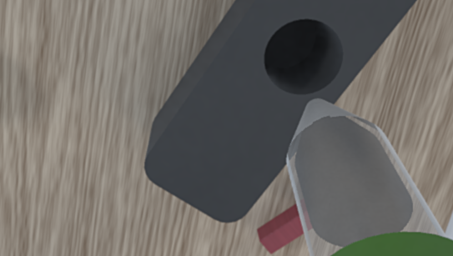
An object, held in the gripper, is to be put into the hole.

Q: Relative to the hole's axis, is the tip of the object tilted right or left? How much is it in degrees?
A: right, 1°

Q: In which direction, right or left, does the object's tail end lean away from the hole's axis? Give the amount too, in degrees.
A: left, 1°

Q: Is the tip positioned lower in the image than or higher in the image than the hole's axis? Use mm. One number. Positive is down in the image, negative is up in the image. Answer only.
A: 10

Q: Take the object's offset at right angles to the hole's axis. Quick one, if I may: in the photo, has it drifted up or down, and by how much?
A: Down, 10 mm

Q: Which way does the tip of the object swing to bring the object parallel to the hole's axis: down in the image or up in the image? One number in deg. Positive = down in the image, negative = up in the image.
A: 12
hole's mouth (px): [303, 57]
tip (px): [316, 107]
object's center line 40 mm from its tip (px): [359, 211]
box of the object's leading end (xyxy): [305, 98, 327, 116]
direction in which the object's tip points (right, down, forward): [0.05, -0.46, 0.89]
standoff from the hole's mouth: 18 mm
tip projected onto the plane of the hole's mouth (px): [302, 88]
